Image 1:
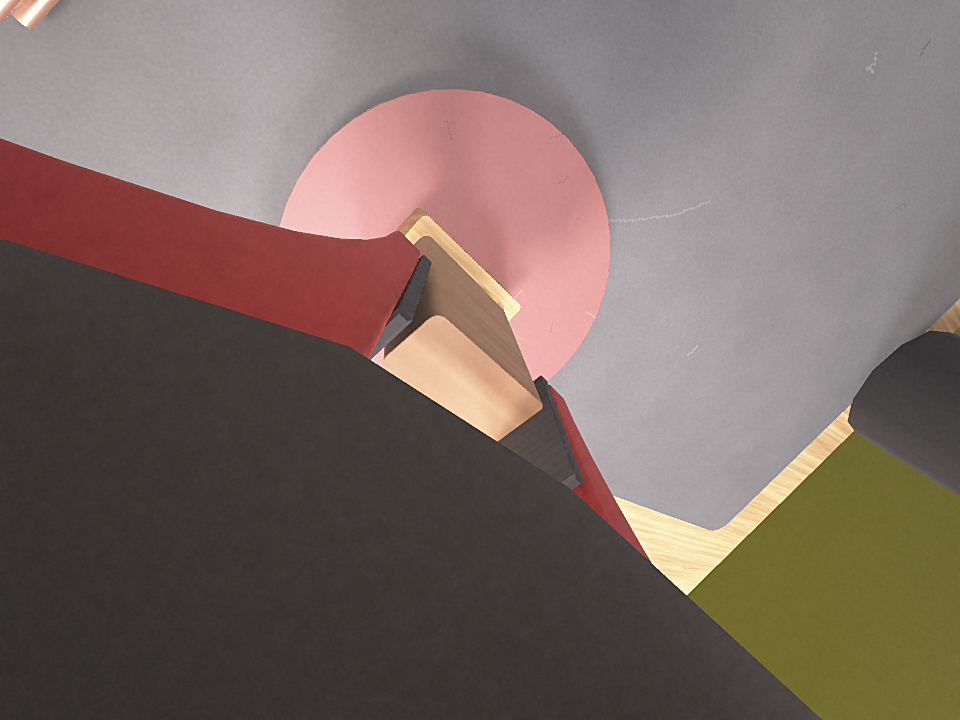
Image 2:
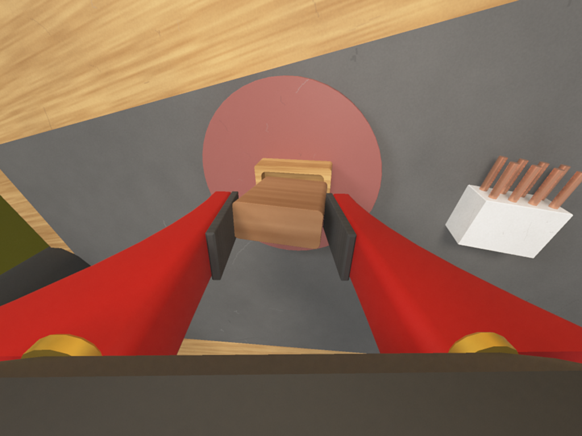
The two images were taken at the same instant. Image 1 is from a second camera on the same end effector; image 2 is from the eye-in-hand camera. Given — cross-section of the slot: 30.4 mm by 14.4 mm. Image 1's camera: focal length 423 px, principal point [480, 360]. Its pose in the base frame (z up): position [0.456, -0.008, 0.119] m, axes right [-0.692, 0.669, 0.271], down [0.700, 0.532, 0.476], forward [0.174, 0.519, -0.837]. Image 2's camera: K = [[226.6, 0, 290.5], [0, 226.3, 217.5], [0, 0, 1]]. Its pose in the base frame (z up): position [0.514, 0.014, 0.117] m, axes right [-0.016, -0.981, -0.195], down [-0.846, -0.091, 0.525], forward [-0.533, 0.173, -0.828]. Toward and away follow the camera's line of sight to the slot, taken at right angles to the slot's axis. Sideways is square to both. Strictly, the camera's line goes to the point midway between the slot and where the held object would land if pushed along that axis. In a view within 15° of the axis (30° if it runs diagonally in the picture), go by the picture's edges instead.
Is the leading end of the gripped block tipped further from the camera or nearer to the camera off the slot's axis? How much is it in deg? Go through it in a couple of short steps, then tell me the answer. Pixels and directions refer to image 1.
Leading end at [449, 293]
30 mm back along its center line: [464, 365]
If it were straight, that would be at [484, 349]
The difference has a component of 4.1 px further from the camera
At about 4.52 px/mm, that's 4.1 / 4.52 = 0.9 mm
Its rear end leans asin(0.9 / 30) = 2° that way, so its leading end points nearer to the camera
So: Nearer, 2 degrees

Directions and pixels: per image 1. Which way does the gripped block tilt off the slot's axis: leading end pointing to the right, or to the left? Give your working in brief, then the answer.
Leading end at [449, 293]
30 mm back along its center line: [464, 365]
If it were straight, that would be at [484, 349]
The difference has a component of 24.8 px to the left
At about 5.36 px/mm, that's 24.8 / 5.36 = 4.6 mm
Its rear end leans asin(4.6 / 30) = 9° that way, so its leading end points to the right
So: Right

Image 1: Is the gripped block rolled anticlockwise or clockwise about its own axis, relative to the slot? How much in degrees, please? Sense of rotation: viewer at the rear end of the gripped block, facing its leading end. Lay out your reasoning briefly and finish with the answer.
Across its leading end, its midline runs from [430, 311] to [470, 275]
Matched to the slot, that would run from [430, 311] to [469, 275]
So it's rolled about 2° clockwise
So: Clockwise, 2 degrees

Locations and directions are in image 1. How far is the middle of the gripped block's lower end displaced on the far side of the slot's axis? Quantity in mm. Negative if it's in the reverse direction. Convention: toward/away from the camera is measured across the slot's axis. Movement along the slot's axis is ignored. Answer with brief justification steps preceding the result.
Image 1: leading end at [449, 293], slot at [450, 293]
Image 2: leading end at [294, 192], slot at [292, 187]
Let g be the gap along the axis, d the offset away from image 1's camera, and s the offset to the right in image 1
s ≈ -0.2 mm
In image 1 it looks 0.0 mm out along the axis: 0.4 g + 0.92 d = 0.0
In image 2 it looks 2.3 mm across the axis (right is positive): -0.99 d + 0.13 s = 2.3
Solving: g = 5.4 mm, d = -2.3 mm
So: -2.3
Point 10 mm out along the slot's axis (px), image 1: [459, 308]
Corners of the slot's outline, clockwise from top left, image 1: [425, 232], [507, 308], [471, 345], [386, 276]
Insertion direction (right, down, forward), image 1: [-0.27, -0.48, 0.84]
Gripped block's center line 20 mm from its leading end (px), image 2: [286, 207]
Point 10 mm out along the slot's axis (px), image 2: [287, 196]
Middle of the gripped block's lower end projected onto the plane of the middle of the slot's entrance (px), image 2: [296, 188]
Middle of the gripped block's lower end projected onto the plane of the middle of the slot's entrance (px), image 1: [445, 286]
